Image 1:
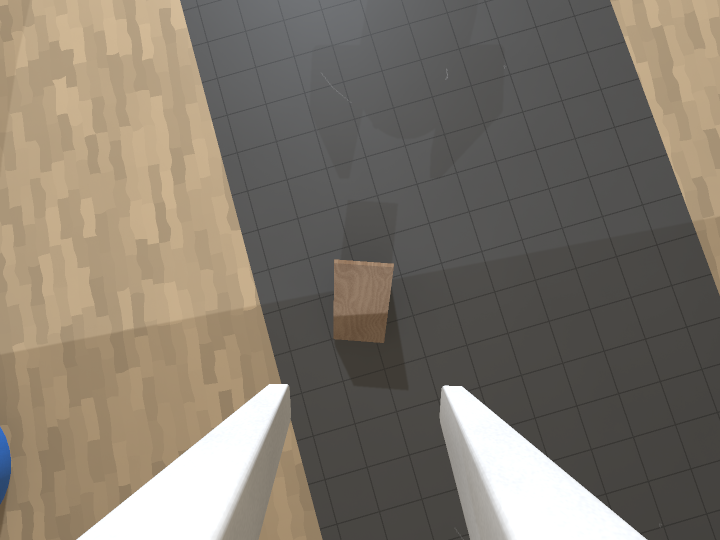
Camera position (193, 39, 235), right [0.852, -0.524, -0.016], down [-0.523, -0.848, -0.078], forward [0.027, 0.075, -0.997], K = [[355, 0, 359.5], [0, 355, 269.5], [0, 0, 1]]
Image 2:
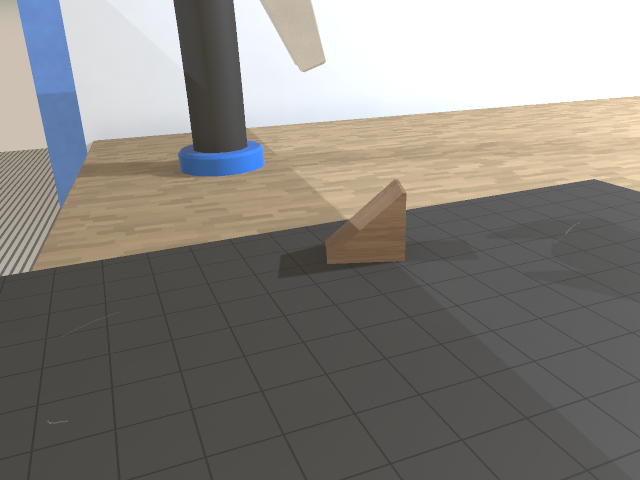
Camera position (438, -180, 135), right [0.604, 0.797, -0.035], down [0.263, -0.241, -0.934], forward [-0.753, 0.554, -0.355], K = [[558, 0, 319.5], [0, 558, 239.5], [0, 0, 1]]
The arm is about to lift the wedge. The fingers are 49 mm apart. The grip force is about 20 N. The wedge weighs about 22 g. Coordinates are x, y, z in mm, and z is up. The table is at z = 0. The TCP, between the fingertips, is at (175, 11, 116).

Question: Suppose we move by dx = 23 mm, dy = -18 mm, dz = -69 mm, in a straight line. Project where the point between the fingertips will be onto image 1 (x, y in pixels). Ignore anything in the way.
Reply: (422, 369)

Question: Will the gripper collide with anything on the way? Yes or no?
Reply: No
